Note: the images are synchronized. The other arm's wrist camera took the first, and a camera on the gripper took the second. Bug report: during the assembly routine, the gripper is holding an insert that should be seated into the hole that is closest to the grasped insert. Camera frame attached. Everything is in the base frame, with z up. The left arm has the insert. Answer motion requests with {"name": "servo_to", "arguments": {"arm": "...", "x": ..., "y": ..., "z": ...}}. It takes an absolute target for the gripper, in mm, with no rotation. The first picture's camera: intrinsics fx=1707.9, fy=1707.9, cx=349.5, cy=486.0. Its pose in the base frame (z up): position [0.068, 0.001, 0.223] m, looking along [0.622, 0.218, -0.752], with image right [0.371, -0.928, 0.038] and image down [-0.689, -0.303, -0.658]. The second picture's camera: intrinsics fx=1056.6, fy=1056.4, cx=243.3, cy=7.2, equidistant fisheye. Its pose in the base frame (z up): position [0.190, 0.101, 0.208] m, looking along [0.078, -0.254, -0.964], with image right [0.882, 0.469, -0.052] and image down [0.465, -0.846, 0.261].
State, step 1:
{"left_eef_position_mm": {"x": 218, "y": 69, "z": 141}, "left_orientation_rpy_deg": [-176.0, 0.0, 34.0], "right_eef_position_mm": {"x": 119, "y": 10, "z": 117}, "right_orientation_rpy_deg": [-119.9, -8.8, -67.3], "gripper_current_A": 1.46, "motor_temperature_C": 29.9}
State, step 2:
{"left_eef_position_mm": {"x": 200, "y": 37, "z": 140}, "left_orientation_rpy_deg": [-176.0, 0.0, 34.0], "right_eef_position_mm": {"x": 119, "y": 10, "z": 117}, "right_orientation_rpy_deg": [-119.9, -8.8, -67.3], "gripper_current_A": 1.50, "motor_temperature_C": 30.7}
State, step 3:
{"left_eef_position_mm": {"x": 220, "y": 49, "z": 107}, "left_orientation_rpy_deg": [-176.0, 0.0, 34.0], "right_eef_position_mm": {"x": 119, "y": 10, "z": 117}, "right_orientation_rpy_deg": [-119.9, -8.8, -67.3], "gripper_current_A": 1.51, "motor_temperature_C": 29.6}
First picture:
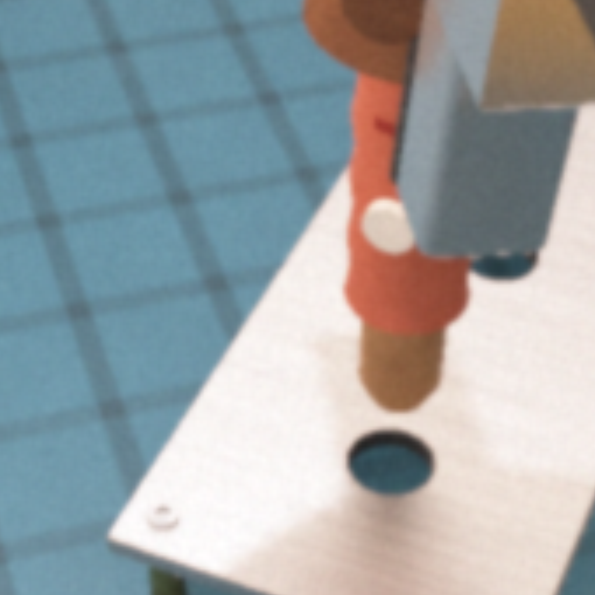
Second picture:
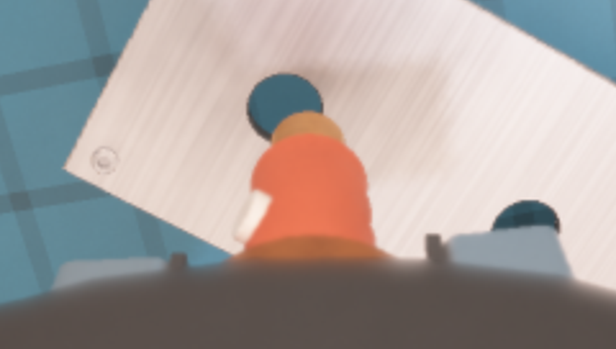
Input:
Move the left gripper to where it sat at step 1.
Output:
{"name": "servo_to", "arguments": {"arm": "left", "x": 218, "y": 69, "z": 141}}
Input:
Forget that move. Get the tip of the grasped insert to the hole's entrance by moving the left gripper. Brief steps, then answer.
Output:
Now at {"x": 220, "y": 49, "z": 107}
Move by {"x": -4, "y": -1, "z": -10}
x: 220 - 4 = 216
y: 49 - 1 = 48
z: 107 - 10 = 97
Answer: {"name": "servo_to", "arguments": {"arm": "left", "x": 216, "y": 48, "z": 97}}
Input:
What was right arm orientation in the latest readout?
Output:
[-119.9, -8.8, -67.3]
